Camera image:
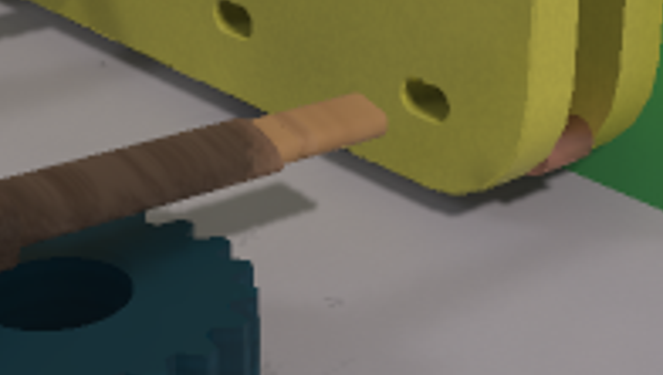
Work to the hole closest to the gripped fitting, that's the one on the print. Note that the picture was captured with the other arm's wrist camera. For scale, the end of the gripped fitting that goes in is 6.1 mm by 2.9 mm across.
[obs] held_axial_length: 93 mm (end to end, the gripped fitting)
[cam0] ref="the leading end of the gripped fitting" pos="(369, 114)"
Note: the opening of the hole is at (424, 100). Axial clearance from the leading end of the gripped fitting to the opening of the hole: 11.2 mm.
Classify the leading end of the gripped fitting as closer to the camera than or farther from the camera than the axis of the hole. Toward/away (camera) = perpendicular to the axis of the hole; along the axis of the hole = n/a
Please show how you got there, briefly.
Tip at (369, 114), hole at (424, 100)
Gap along the axis ≈ 11.2 mm
Pushed straight in, it lands at (449, 88)
Its miss has a component of 27.7 px closer to the camera
Scale that way ≈ 6.12 px/mm
Offset = 27.7 / 6.12 = 4.5 mm
=> Closer
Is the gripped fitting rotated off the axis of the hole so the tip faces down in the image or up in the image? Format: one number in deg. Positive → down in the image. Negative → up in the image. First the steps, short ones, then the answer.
Tip at (369, 114)
30 mm back along its center line: (110, 185)
If it were straight, that would be at (116, 196)
The difference has a component of 12.4 px up in the image
At about 11.24 px/mm, that's 12.4 / 11.24 = 1.1 mm
Its back end leans asin(1.1 / 30) = 2° that way, so its tip points down in the image
=> 2
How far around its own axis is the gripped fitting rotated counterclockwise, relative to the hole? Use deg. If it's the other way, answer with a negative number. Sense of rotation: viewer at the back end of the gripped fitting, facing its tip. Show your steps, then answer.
Across its tip, its midline runs from (367, 126) to (372, 102)
Matched to the hole, that would run from (369, 127) to (370, 100)
So it's rolled about 13° clockwise
=> -13
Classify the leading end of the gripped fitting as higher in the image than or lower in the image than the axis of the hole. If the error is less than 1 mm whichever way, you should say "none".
none
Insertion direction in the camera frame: [0.71, -0.24, 0.67]
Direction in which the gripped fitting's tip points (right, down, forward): [0.72, -0.21, 0.66]
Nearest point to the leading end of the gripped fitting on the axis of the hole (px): (345, 126)
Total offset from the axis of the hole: 4.5 mm
